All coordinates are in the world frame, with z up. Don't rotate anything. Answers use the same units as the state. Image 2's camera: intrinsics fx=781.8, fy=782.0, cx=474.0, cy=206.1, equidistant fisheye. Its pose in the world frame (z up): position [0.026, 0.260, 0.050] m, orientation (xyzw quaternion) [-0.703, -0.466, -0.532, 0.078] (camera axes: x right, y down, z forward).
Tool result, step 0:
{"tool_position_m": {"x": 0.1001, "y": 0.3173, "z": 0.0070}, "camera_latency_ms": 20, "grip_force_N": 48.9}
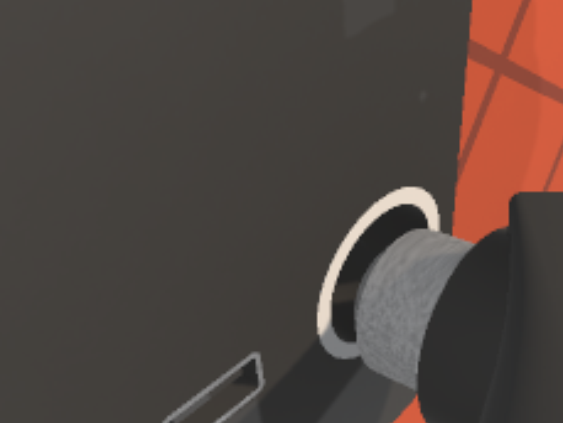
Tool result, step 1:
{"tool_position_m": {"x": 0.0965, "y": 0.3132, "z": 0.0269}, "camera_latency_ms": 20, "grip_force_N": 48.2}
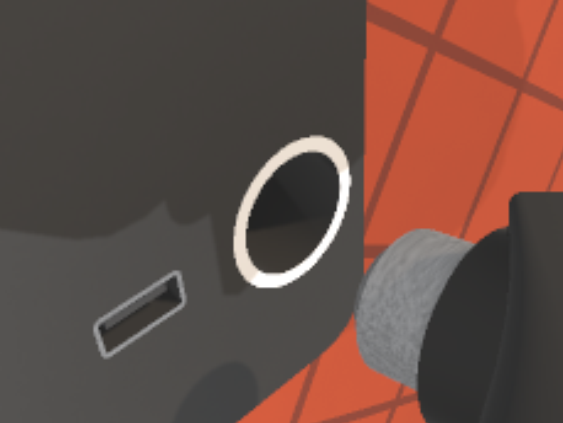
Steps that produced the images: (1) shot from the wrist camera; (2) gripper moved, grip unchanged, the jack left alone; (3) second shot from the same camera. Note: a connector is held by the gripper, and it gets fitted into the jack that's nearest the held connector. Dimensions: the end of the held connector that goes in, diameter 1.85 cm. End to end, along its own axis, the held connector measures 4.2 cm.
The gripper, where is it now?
{"x": 0.0965, "y": 0.3132, "z": 0.0269}
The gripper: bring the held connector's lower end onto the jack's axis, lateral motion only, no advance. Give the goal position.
{"x": 0.0975, "y": 0.3177, "z": 0.0269}
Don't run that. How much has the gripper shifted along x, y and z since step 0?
{"x": -0.0036, "y": -0.0041, "z": 0.0199}
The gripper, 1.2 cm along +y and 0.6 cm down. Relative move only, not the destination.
{"x": 0.0000, "y": 0.0120, "z": -0.0060}
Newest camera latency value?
20 ms
